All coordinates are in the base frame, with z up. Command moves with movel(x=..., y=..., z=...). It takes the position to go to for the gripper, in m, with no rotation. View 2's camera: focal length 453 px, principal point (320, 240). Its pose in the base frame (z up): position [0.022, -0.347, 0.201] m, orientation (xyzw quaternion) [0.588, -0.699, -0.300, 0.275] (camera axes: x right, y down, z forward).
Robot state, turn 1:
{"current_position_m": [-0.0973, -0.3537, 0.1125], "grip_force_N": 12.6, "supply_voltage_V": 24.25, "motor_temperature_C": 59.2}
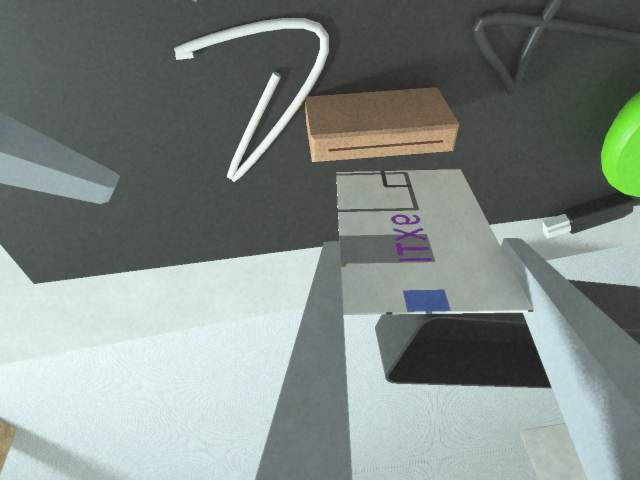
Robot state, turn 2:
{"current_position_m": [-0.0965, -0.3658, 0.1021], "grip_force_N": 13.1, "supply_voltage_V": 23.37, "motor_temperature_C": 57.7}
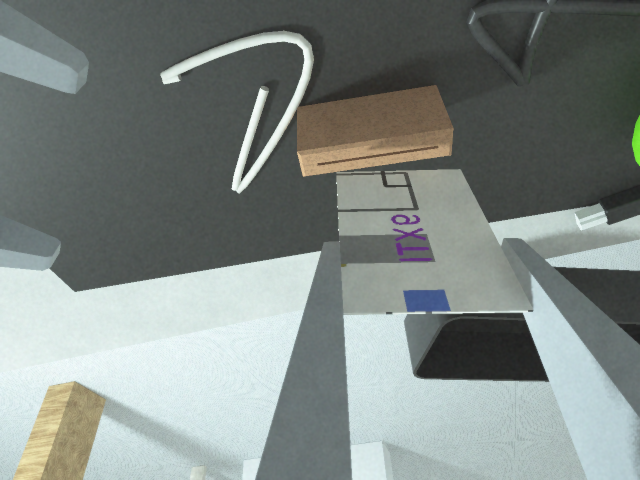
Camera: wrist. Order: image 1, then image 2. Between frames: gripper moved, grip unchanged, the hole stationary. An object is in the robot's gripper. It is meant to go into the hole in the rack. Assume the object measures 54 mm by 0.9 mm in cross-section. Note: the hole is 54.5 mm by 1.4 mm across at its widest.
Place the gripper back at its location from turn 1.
movel(x=-0.0973, y=-0.3537, z=0.1125)
